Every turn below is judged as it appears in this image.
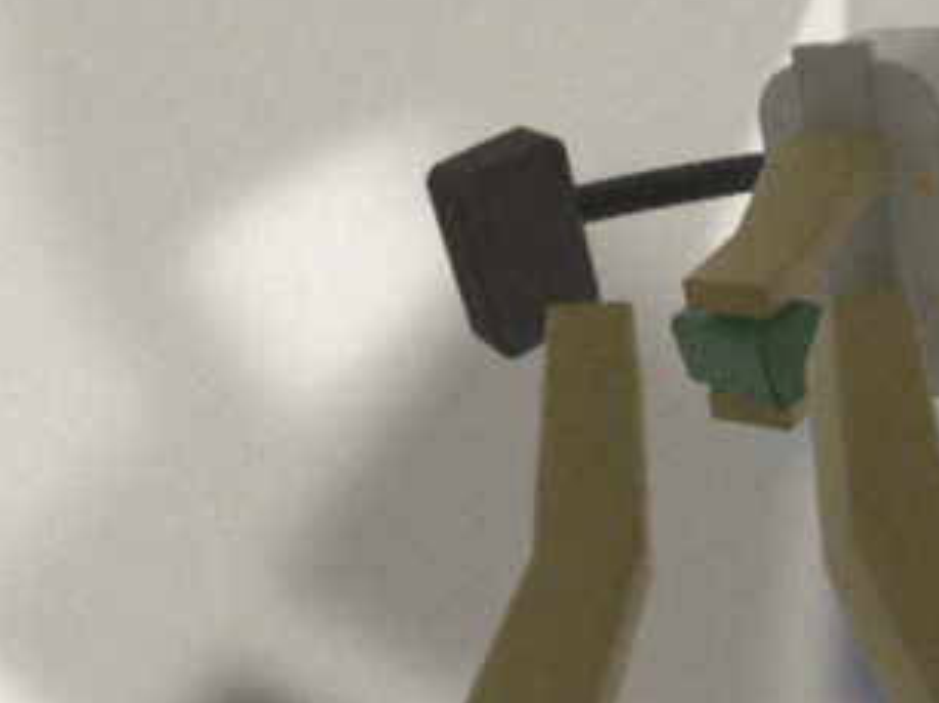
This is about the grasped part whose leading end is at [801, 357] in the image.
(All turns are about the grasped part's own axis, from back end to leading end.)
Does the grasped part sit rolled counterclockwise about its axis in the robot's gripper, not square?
Yes
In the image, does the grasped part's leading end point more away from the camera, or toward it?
Toward
